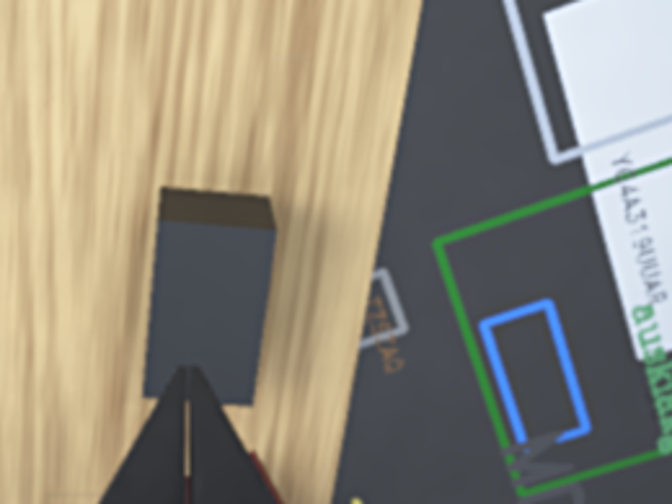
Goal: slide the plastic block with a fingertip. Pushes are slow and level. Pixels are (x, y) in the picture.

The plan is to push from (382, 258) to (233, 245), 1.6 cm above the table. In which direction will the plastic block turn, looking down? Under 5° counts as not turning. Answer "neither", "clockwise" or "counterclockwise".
counterclockwise
